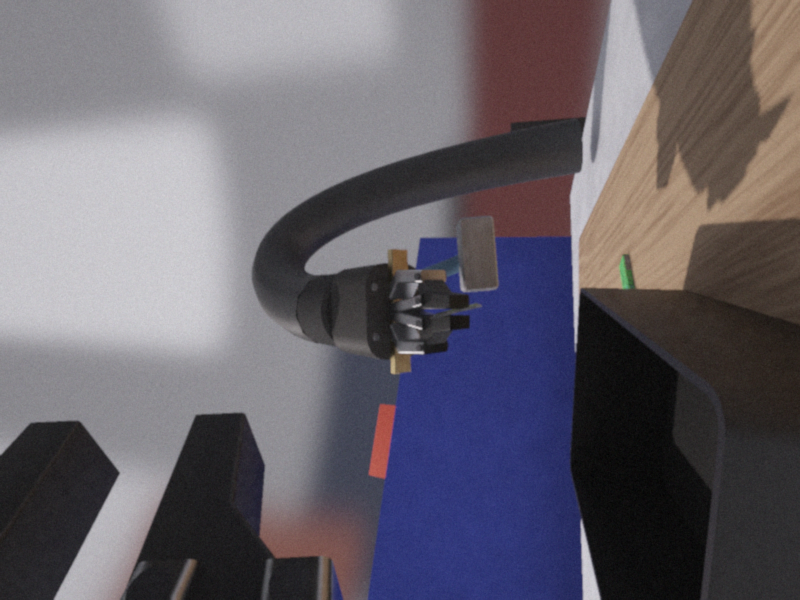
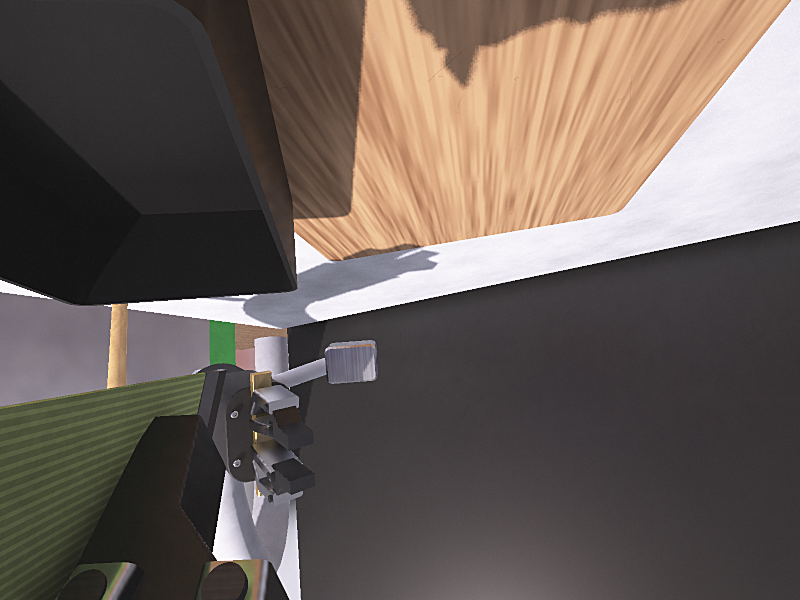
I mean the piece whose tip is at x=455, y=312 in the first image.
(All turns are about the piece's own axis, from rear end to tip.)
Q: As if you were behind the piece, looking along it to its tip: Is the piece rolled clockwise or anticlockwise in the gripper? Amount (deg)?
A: 13 degrees clockwise

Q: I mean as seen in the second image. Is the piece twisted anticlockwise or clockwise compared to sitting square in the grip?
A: clockwise

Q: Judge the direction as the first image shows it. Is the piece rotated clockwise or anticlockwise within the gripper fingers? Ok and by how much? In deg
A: 13 degrees anticlockwise
